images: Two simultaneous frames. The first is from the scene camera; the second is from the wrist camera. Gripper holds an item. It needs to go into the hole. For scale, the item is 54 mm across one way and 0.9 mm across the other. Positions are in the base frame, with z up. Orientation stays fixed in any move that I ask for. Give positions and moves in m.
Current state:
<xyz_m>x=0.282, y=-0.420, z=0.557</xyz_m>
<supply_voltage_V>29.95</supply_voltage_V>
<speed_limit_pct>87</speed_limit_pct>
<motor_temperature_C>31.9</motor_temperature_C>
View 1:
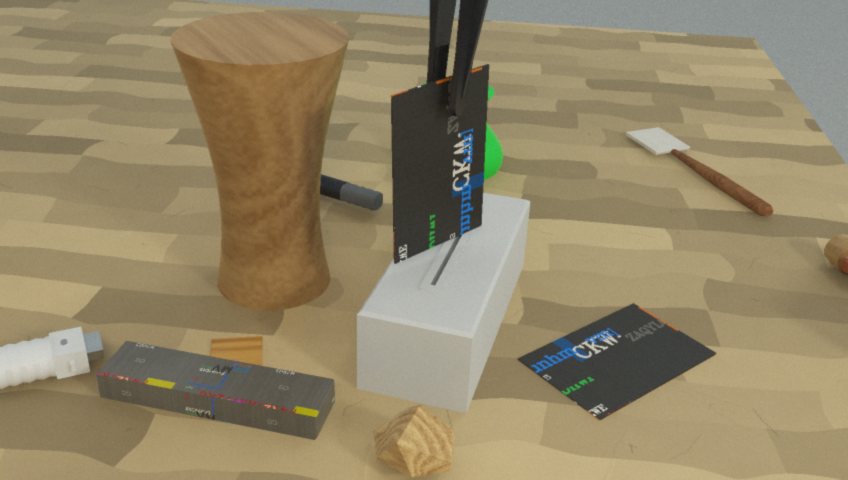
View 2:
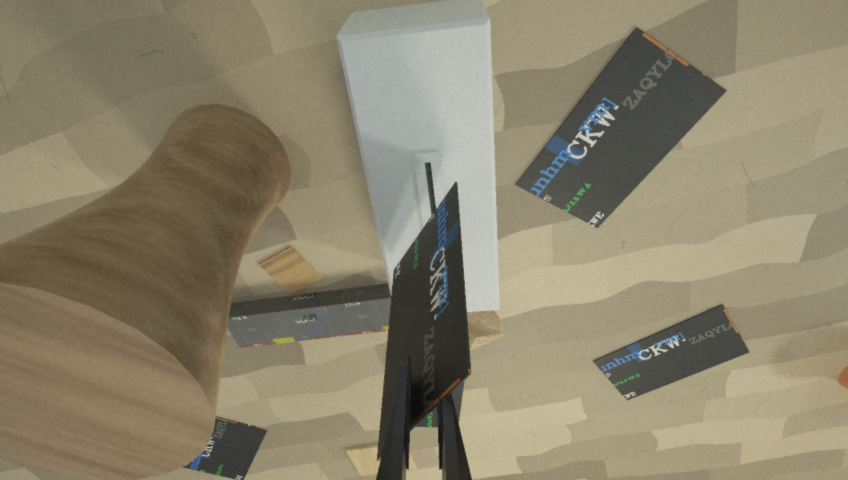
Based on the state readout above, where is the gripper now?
x=0.282, y=-0.420, z=0.557
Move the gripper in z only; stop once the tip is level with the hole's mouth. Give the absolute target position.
x=0.282, y=-0.420, z=0.551
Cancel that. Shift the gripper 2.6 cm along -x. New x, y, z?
x=0.256, y=-0.420, z=0.557
